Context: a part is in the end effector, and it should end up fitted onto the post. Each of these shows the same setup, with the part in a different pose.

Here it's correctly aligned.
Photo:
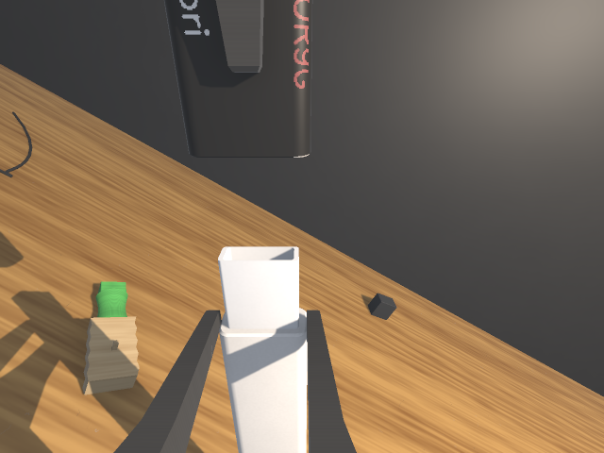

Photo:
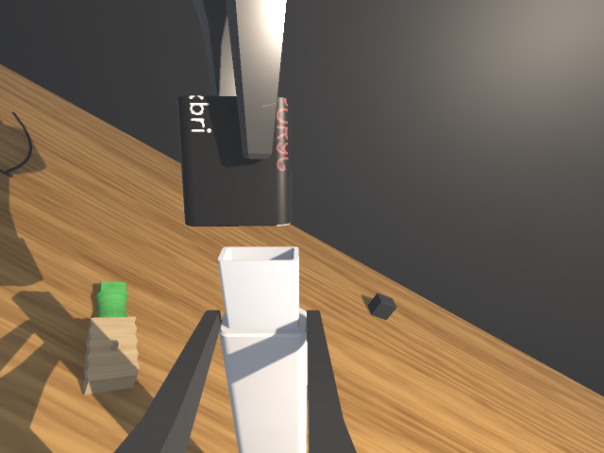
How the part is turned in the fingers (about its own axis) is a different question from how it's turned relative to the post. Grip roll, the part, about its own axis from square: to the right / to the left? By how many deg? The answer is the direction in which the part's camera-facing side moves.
left, 24 degrees
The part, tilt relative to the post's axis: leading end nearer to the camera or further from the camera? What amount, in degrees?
nearer, 16 degrees
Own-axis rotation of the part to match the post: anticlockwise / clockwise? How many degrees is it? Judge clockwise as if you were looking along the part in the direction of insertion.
clockwise, 3 degrees
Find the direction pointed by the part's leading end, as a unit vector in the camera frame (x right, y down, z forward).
[0.00, 0.98, 0.17]
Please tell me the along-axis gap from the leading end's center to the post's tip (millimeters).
7.3 mm

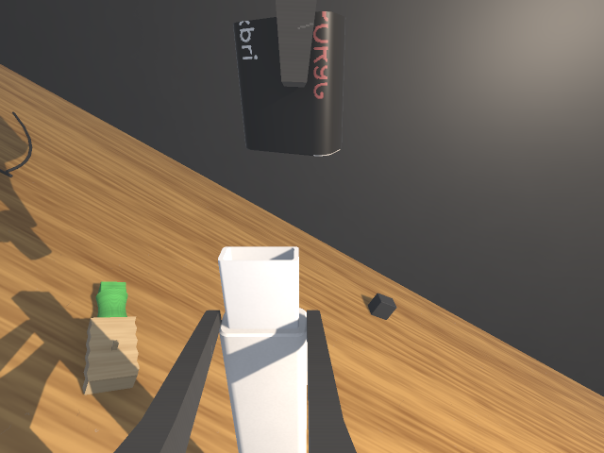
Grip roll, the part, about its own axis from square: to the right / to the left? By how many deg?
left, 28 degrees
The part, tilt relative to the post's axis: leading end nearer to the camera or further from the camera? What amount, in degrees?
nearer, 1 degree
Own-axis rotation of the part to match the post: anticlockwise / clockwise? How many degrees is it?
anticlockwise, 28 degrees
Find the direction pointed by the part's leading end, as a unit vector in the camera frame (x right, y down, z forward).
[0.03, 0.90, 0.43]
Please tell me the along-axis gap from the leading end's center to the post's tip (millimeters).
22.2 mm

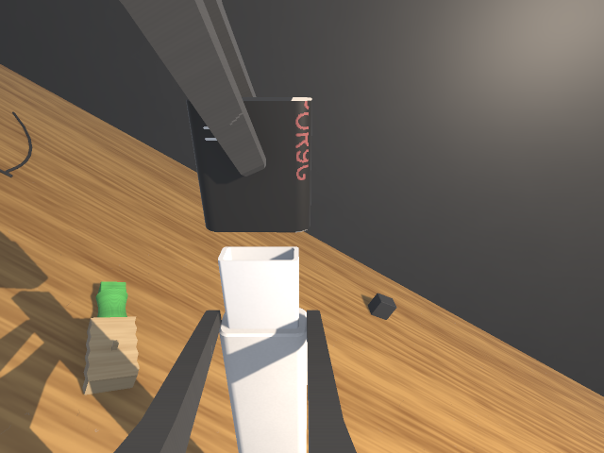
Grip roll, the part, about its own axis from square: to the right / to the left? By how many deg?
0 degrees
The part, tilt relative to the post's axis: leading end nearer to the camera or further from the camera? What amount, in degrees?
0 degrees
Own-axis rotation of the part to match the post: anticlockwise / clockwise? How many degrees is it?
0 degrees
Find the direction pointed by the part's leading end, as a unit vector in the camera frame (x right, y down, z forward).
[0.00, 0.90, 0.44]
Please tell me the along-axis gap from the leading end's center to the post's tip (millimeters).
7.5 mm

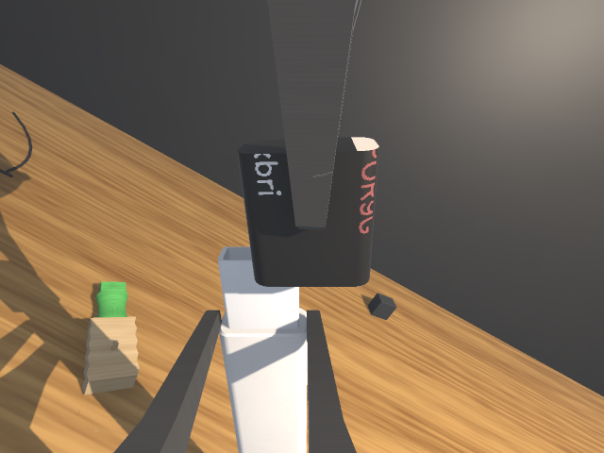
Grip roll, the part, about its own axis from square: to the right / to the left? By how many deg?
right, 5 degrees
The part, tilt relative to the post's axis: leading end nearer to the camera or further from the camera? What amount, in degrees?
0 degrees
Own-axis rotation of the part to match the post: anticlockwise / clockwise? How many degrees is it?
anticlockwise, 3 degrees
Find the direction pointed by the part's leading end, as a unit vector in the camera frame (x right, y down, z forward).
[0.04, 0.89, 0.45]
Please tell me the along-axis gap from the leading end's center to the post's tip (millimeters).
0.6 mm

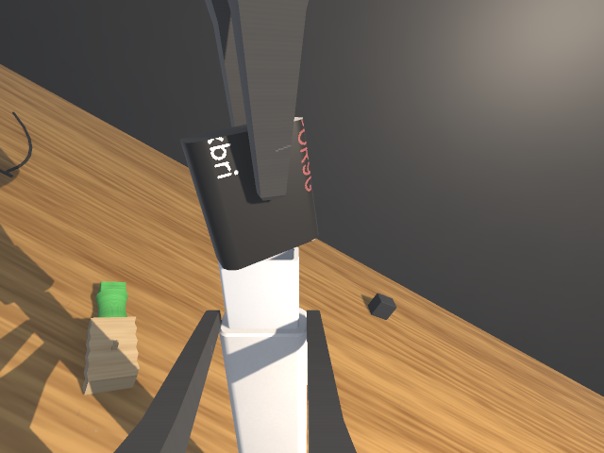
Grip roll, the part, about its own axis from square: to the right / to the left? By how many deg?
right, 7 degrees
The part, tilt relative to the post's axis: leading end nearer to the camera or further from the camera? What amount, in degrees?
nearer, 2 degrees
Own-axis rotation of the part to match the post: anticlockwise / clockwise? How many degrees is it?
clockwise, 29 degrees
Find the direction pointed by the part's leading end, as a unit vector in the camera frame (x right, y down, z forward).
[0.14, 0.89, 0.43]
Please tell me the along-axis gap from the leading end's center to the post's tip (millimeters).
2.5 mm

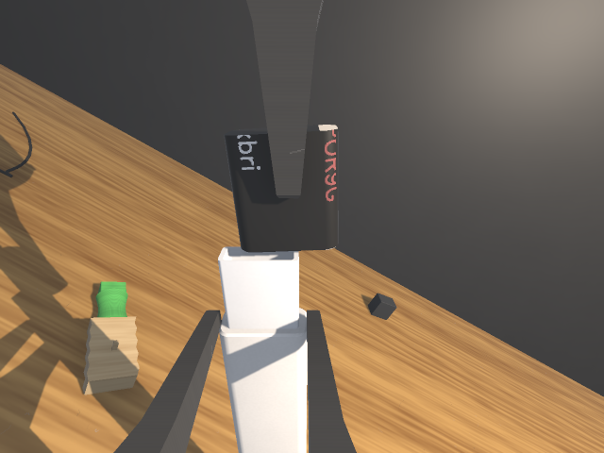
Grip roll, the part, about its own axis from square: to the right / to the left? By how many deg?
0 degrees
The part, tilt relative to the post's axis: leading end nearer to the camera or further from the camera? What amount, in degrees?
nearer, 3 degrees
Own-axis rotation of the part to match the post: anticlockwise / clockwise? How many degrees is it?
anticlockwise, 1 degree
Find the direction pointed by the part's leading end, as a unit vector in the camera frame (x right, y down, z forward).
[0.05, 0.91, 0.40]
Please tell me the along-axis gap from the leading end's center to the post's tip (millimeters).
1.1 mm

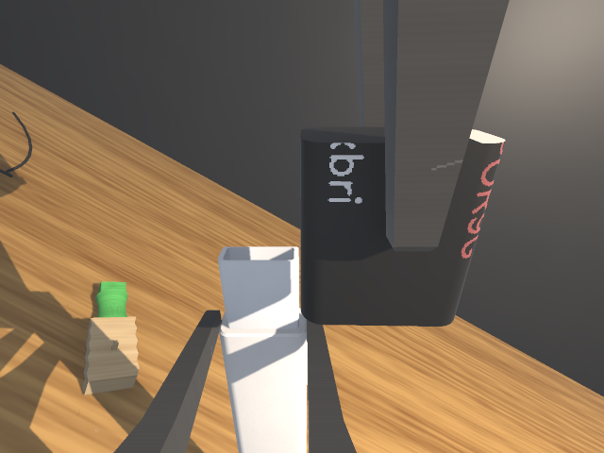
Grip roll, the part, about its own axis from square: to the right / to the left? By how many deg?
0 degrees
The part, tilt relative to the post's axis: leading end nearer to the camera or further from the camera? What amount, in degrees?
0 degrees
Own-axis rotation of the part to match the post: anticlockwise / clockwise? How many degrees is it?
anticlockwise, 1 degree
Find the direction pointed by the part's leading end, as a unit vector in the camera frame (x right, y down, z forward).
[0.00, 0.90, 0.44]
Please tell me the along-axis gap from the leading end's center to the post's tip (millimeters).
5.0 mm
